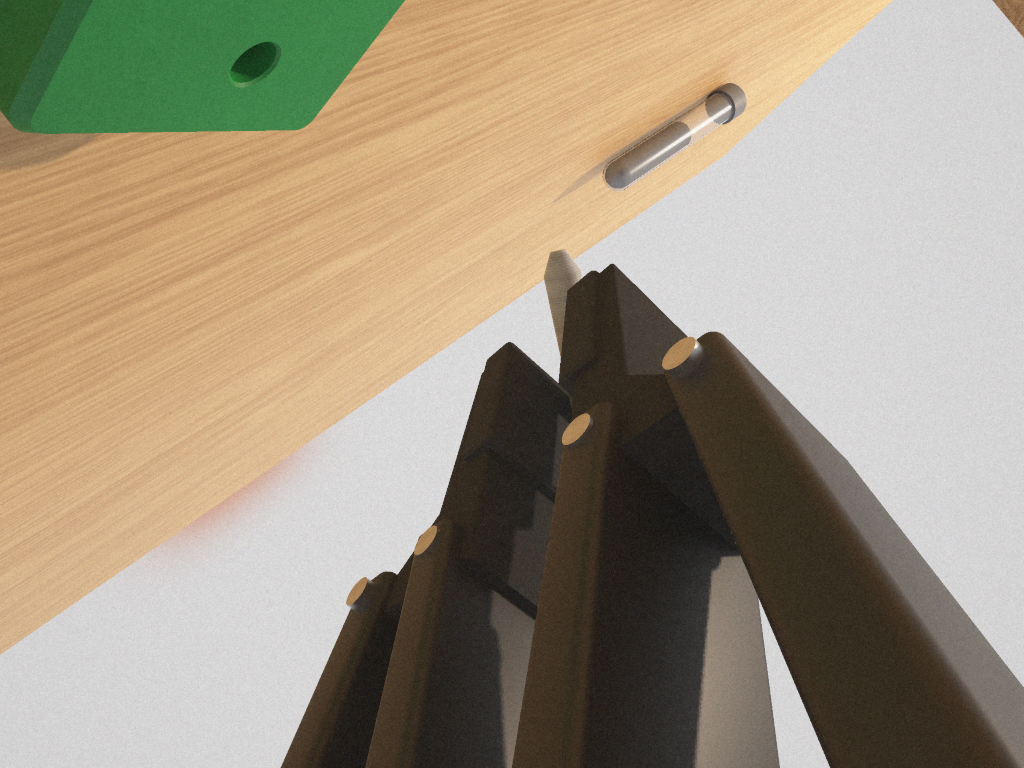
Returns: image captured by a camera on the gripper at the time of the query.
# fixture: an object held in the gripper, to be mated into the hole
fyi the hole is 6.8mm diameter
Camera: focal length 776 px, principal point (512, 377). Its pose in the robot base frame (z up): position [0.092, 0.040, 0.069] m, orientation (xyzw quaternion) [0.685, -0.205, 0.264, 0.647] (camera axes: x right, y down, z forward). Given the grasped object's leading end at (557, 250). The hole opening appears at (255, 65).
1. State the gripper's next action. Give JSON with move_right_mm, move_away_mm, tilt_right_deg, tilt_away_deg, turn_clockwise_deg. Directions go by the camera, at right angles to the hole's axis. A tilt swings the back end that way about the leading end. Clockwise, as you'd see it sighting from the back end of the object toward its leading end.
{"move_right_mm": -17.0, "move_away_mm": -39.1, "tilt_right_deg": 27, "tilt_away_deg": -12, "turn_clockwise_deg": 0}
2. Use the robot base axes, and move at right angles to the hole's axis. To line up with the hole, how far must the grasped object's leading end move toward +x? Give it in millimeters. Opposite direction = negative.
-23.8
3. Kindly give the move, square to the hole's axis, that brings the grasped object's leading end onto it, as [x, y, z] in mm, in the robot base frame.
[-23.8, 35.4, 0.0]
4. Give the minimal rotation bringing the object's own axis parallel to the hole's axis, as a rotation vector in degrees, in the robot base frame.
[-16, 24, 0]
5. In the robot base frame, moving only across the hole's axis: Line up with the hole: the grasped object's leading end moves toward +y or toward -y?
+y
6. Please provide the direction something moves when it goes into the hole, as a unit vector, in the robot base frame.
[0.00, 0.00, -1.00]
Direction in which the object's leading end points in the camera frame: [-0.22, -0.95, -0.21]
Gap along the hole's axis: 37.5 mm
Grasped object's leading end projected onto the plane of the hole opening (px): (421, 82)
